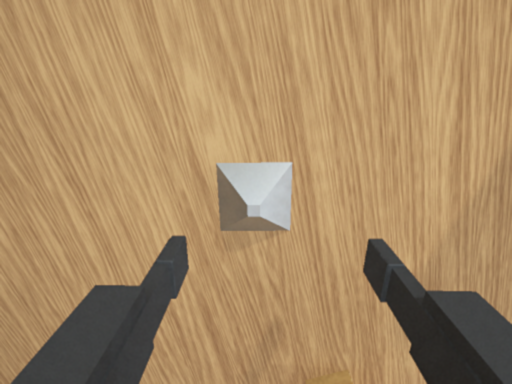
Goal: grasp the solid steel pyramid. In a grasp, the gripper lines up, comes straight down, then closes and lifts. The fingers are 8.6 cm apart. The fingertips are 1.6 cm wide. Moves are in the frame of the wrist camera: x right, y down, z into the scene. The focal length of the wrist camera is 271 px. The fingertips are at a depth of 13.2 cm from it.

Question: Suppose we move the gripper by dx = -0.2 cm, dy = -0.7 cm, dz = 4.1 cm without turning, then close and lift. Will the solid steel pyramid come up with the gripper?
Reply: No
